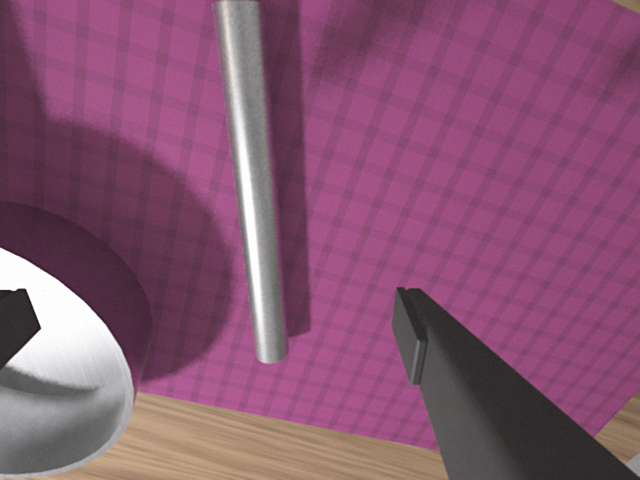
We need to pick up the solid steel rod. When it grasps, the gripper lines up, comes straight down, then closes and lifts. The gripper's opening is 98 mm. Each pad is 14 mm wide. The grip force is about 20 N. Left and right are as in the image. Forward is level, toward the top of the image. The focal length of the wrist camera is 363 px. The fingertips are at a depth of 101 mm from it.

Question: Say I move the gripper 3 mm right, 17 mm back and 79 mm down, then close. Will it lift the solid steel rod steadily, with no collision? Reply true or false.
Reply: true

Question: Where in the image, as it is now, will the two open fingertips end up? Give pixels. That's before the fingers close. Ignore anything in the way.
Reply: [162, 240] and [361, 240]

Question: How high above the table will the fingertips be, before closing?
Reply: 7 mm

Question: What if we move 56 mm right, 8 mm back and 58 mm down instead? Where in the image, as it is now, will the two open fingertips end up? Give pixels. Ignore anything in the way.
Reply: [266, 240] and [490, 241]

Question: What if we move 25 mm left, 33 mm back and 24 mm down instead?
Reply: [38, 343] and [305, 341]

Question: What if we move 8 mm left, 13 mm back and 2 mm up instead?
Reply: [18, 350] and [363, 347]
